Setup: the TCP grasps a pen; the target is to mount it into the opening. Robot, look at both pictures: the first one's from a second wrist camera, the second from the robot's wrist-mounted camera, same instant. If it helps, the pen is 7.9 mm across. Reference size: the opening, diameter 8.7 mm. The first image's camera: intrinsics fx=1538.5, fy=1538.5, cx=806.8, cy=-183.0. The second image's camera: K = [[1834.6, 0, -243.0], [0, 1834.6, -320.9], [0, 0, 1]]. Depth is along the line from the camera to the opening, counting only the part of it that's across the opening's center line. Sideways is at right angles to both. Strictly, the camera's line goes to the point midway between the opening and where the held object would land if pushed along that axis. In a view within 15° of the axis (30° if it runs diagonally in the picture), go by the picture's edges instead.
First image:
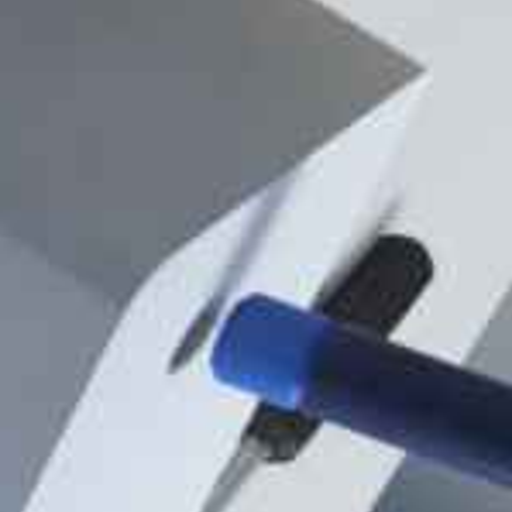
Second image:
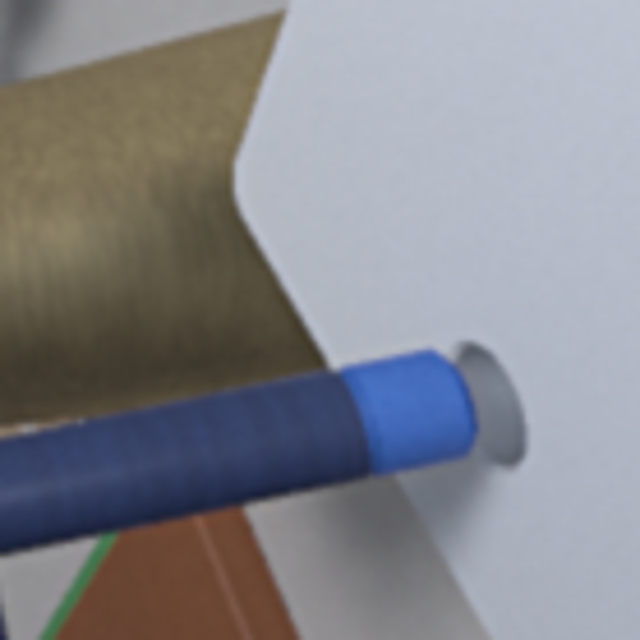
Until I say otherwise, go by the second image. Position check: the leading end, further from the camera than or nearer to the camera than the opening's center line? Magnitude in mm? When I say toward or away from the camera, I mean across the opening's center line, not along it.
Further, 0.3 mm
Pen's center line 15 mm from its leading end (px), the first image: [388, 391]

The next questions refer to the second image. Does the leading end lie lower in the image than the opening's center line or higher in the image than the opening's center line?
Higher

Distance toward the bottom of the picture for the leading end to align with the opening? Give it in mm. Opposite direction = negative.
+0.8
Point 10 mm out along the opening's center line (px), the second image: [368, 433]
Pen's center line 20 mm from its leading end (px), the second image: [202, 454]
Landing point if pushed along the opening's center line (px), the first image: [210, 321]
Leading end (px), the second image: [458, 400]

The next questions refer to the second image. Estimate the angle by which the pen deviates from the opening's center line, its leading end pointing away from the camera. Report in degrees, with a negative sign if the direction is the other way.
-11

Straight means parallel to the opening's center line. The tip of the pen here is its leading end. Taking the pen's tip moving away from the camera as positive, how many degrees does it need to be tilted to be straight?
11°
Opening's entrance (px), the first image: [205, 325]
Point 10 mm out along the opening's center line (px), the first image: [302, 386]
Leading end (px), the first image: [227, 332]
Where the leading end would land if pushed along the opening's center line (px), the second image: [478, 395]
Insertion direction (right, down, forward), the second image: [0.96, -0.09, 0.26]
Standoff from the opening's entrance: 1.8 mm
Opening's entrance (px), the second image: [484, 407]
